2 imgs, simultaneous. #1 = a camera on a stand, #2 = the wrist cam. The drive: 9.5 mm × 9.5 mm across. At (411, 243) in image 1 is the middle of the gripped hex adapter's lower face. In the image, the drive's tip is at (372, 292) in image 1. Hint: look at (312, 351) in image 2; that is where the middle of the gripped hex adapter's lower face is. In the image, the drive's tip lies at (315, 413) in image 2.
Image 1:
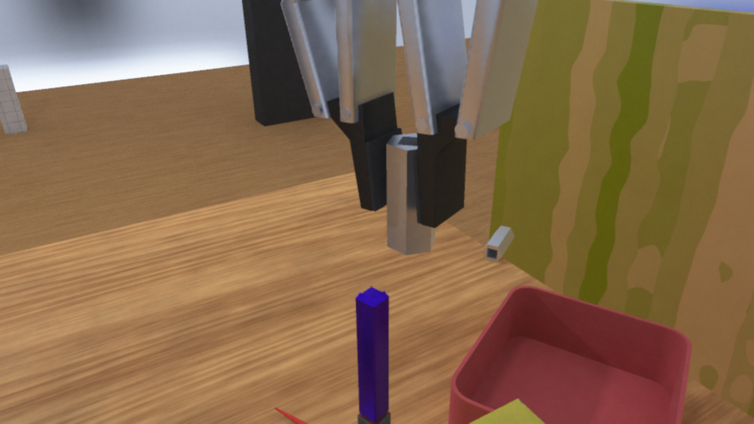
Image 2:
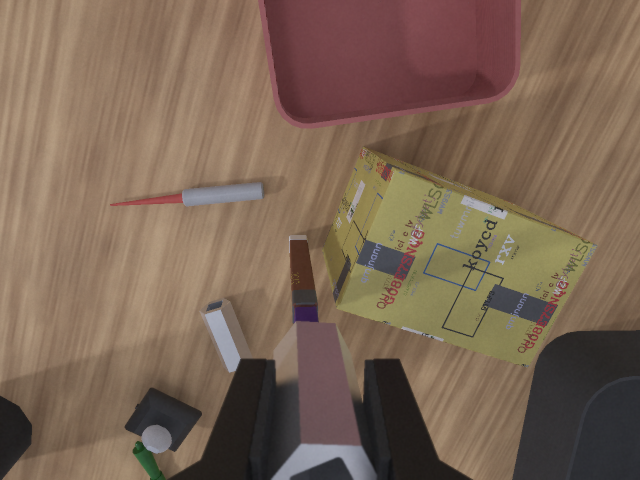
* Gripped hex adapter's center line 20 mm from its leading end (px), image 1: (411, 198)
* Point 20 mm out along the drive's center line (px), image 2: (320, 464)
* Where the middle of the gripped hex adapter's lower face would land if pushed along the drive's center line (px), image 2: (310, 334)
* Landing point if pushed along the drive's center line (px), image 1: (410, 262)
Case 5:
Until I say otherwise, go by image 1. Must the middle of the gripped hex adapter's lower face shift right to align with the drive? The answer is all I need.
No
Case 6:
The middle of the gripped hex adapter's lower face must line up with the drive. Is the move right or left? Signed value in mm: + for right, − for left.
-15.2
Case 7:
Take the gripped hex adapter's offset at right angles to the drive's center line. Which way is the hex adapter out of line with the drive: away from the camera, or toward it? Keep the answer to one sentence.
It is out of line away from the camera.
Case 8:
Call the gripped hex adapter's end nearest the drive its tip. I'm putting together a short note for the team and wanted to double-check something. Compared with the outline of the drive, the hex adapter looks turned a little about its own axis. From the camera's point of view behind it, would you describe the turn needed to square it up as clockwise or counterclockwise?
Clockwise
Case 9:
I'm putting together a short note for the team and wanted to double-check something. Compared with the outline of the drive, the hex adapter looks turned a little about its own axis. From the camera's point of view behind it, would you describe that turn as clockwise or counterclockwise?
Counterclockwise
